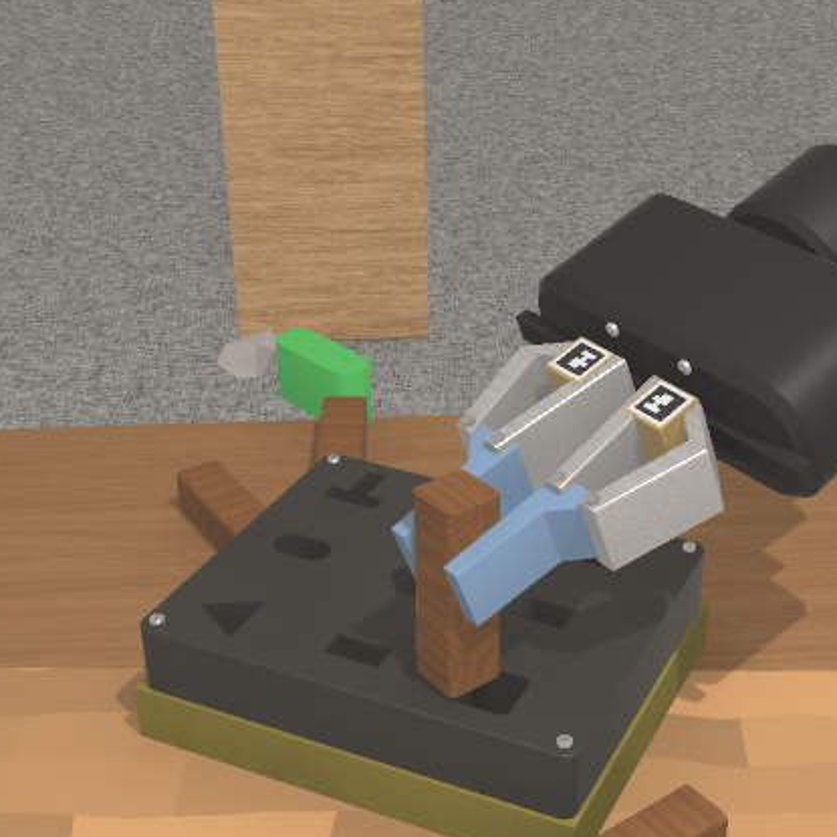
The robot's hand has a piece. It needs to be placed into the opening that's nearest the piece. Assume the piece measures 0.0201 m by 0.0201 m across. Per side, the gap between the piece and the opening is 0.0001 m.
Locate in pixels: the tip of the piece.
(458, 671)
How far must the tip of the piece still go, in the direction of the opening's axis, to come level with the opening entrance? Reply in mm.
3.0 mm
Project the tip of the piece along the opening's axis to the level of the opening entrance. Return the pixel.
(458, 678)
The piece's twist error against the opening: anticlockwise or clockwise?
The twist error is clockwise.
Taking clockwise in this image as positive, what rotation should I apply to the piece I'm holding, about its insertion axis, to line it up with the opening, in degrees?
-26°
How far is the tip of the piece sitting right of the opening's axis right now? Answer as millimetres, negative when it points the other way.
-10.4
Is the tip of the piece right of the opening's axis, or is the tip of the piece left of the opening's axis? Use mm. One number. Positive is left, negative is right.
10.4
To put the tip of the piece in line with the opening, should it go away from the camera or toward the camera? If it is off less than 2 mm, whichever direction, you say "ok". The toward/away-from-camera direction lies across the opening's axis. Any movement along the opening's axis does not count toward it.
toward
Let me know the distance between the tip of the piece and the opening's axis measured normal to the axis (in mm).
11.8
